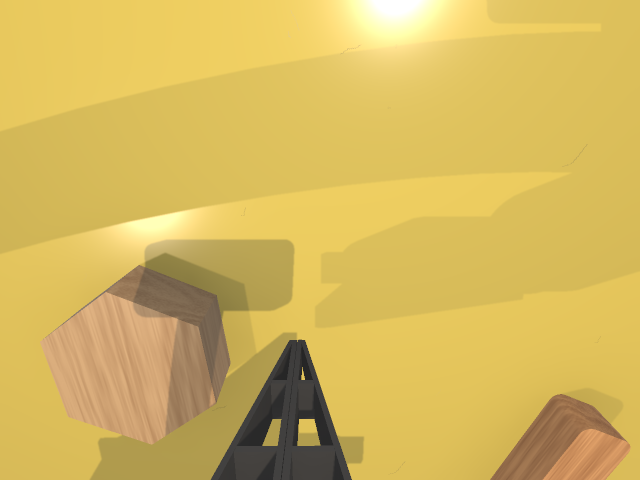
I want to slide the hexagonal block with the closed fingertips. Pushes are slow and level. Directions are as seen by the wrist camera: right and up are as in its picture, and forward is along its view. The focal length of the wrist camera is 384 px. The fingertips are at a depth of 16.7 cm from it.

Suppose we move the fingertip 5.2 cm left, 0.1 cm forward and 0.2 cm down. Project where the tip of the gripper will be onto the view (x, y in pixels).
(178, 356)

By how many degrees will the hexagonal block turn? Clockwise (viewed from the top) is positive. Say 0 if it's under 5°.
0
